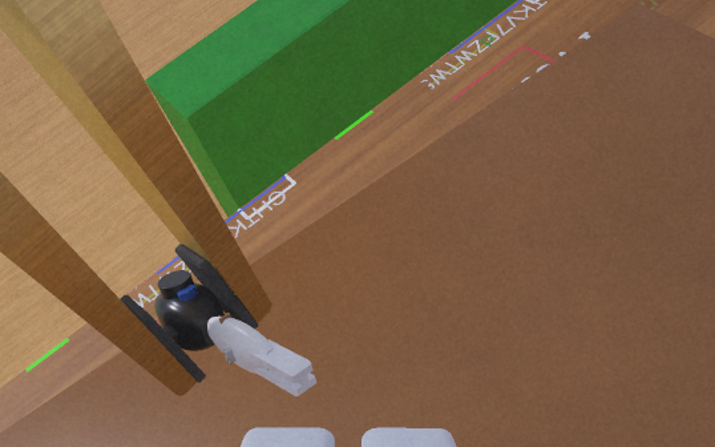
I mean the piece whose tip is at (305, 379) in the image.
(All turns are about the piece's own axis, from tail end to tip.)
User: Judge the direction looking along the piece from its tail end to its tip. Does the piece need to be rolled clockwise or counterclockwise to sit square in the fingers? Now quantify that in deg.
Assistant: 18° clockwise
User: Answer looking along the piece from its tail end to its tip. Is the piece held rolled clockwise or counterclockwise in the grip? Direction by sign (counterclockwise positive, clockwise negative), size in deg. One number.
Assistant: 18
